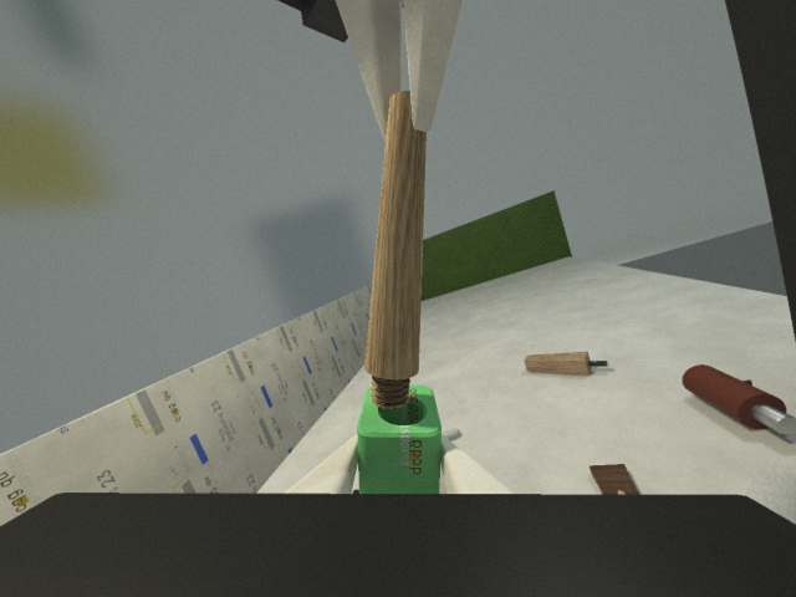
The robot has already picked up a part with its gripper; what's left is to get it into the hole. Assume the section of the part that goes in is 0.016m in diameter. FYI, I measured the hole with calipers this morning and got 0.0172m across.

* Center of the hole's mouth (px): (402, 409)
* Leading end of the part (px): (389, 399)
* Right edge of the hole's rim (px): (423, 409)
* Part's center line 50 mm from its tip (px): (397, 277)
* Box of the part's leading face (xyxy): [372, 391, 407, 409]
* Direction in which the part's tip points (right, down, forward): [-0.06, 0.99, 0.14]
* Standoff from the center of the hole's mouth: 2.9 mm
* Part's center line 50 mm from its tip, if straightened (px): (388, 278)
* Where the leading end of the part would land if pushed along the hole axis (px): (389, 405)
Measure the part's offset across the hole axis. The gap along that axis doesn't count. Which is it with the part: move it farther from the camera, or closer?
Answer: Move it closer to the camera, 2.6 mm.
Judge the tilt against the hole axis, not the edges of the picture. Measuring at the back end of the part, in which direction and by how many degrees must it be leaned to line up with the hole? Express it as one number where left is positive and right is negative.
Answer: +3.7°
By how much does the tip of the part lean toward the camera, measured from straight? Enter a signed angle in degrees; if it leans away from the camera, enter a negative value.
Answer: 2.4°
